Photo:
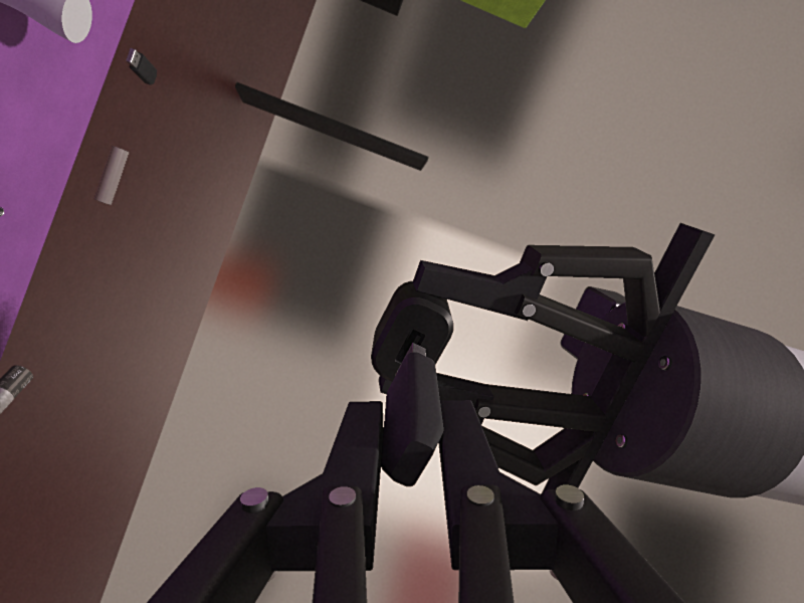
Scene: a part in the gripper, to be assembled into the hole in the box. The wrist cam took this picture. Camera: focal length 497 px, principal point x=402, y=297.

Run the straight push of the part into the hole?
Yes. It's lined up and straight, so slide it straight in.
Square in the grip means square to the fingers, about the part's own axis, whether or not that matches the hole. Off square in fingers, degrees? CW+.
+27.4°
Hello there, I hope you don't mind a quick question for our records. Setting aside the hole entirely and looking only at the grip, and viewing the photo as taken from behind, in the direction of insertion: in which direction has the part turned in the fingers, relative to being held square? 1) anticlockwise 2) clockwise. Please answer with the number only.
2
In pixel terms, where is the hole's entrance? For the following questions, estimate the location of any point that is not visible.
x=409, y=348
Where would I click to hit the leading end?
x=410, y=361
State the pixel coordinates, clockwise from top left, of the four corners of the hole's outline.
x=411, y=328, x=426, y=335, x=408, y=367, x=394, y=360
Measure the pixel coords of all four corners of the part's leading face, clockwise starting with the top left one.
x=412, y=342, x=425, y=348, x=408, y=380, x=395, y=374
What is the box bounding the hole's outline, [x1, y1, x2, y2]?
[394, 328, 426, 367]
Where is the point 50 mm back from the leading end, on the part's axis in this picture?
x=411, y=462
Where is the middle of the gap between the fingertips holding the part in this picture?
x=410, y=418
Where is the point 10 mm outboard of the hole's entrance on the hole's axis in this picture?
x=410, y=361
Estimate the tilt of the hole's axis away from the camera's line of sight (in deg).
23.4 deg
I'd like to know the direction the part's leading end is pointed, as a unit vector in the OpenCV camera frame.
[0.01, -0.30, 0.95]
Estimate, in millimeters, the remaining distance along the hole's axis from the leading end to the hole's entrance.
10.2 mm
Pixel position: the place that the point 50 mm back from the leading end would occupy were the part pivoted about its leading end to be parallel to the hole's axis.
x=413, y=463
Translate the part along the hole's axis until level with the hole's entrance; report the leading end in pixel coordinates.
x=409, y=348
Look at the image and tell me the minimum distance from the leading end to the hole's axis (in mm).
0.0 mm
